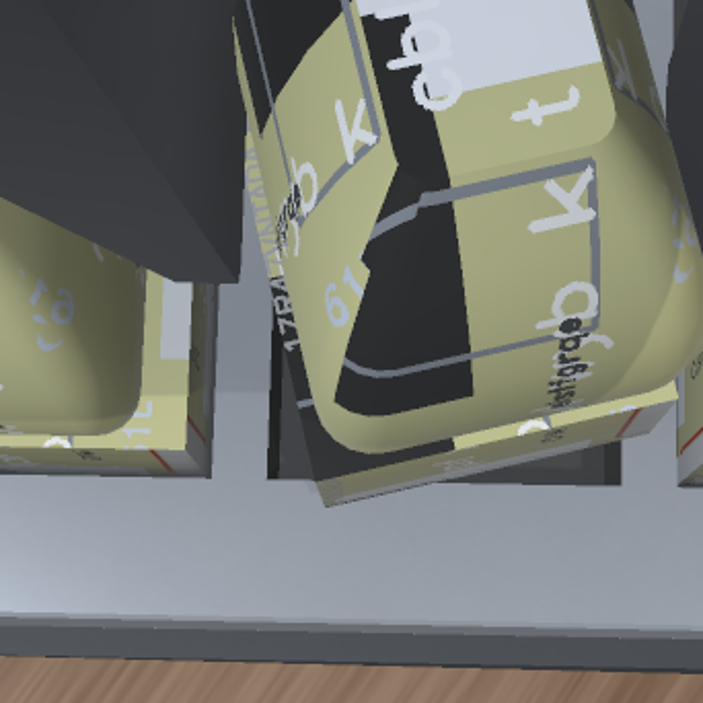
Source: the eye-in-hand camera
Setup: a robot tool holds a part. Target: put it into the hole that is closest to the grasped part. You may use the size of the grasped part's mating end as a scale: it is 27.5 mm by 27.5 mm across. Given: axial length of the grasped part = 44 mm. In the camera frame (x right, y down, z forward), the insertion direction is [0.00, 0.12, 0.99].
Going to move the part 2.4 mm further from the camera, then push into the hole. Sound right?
No. Turn the part 14° clockwise, as seen from its back end. Then make that move, and guide it straight in.
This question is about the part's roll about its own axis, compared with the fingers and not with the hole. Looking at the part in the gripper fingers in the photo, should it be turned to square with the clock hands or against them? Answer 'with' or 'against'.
with
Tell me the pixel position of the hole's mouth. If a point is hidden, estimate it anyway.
[447, 311]
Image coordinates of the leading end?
[448, 319]
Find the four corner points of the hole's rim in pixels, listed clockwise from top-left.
[278, 142], [621, 148], [621, 486], [266, 479]
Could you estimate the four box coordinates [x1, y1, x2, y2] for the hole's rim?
[266, 142, 621, 486]
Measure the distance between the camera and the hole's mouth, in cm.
11.2 cm
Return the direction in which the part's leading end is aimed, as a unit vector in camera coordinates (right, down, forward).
[0.00, 0.12, 0.99]
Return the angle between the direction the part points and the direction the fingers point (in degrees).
0°
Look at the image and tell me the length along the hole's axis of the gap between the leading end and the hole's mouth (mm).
5.1 mm
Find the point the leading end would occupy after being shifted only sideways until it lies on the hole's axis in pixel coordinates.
[448, 291]
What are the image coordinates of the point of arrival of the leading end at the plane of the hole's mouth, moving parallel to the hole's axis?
[446, 337]
